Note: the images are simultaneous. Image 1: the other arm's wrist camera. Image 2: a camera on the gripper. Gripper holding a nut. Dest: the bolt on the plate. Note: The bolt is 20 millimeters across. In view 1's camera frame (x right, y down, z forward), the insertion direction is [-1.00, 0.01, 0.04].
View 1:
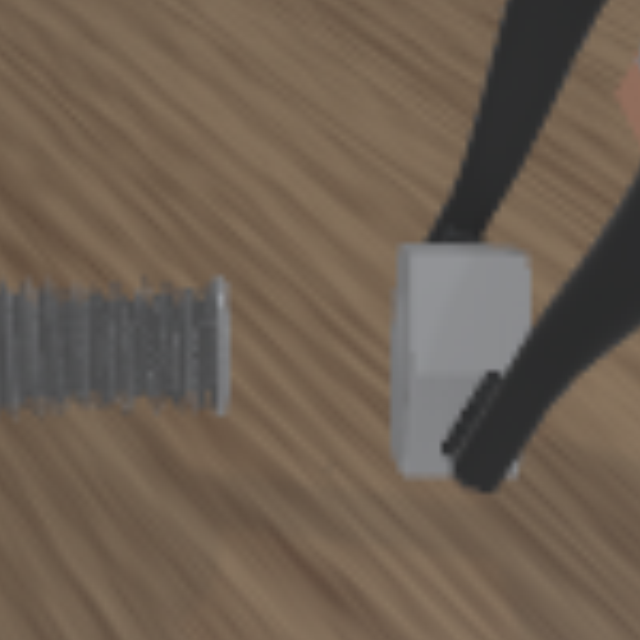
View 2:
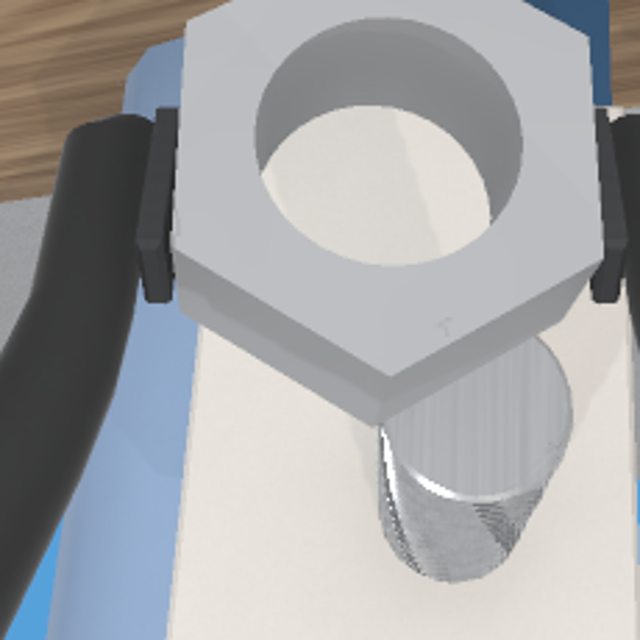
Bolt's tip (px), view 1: (225, 346)
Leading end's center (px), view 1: (400, 355)
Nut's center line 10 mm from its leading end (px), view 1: (467, 357)
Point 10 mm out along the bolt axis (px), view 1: (298, 345)
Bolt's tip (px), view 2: (476, 402)
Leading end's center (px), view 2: (372, 213)
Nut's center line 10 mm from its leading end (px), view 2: (382, 170)
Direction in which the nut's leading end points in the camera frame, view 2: [-0.08, 0.45, 0.89]
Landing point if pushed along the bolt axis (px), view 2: (374, 306)
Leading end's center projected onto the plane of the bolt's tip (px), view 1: (220, 357)

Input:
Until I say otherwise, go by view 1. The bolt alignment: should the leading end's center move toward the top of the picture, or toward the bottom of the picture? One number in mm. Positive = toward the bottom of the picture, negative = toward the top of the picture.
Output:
-2

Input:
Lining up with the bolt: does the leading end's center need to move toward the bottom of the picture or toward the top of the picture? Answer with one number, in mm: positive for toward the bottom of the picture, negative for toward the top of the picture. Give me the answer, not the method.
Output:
-2

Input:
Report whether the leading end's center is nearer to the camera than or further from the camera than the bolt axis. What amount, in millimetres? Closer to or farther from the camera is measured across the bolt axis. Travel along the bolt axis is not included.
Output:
Further, 14 mm

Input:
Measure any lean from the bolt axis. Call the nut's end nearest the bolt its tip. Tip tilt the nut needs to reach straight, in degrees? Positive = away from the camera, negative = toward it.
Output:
-4°

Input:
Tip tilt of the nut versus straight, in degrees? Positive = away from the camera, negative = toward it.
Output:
+4°
